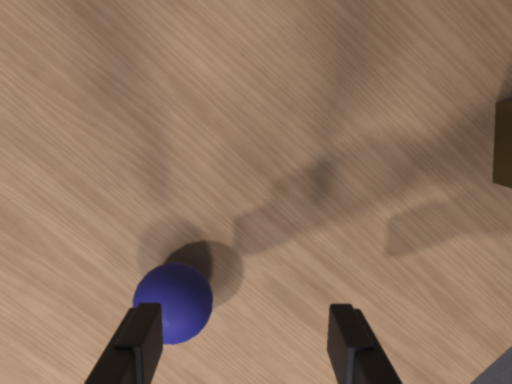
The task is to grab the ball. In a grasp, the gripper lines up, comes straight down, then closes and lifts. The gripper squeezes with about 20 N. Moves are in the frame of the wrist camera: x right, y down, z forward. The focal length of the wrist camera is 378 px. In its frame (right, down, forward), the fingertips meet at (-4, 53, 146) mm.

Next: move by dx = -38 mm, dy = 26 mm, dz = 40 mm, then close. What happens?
It slips out as the fingers close.

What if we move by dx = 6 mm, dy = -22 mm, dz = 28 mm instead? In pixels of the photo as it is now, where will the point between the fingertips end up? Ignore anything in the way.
(260, 258)

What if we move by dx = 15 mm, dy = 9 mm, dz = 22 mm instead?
(279, 329)

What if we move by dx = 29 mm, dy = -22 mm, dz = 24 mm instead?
(312, 259)

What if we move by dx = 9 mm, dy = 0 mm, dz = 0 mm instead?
(267, 327)

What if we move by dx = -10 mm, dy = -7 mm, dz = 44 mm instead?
(227, 282)

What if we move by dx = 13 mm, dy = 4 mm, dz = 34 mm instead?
(275, 309)
